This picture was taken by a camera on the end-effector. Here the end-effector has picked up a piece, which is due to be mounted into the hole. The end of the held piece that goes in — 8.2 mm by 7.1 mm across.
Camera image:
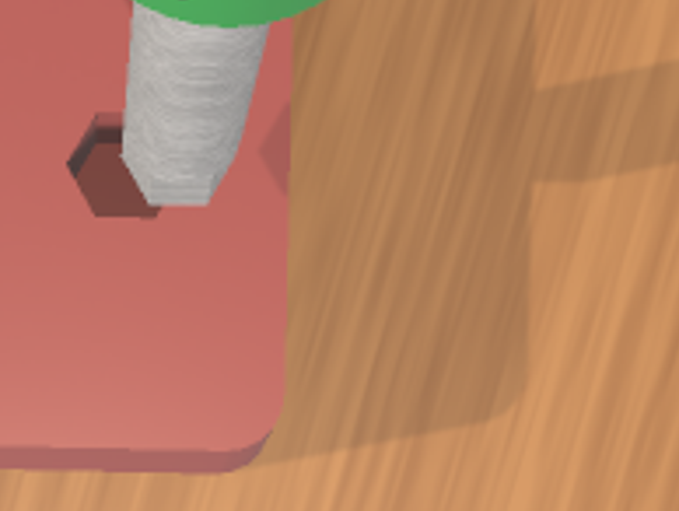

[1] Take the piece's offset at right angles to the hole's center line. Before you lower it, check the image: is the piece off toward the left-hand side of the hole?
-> No
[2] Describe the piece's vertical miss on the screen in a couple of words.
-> Too far down
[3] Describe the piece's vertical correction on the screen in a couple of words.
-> Move it up
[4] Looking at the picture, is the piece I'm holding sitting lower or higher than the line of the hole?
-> lower
